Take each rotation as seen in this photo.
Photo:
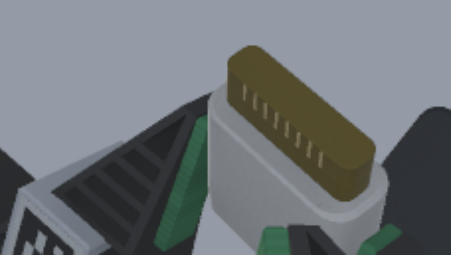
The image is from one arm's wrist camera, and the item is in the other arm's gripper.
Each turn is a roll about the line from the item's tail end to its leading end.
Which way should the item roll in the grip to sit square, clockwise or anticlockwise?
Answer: Anticlockwise
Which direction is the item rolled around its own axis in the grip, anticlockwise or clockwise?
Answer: Clockwise
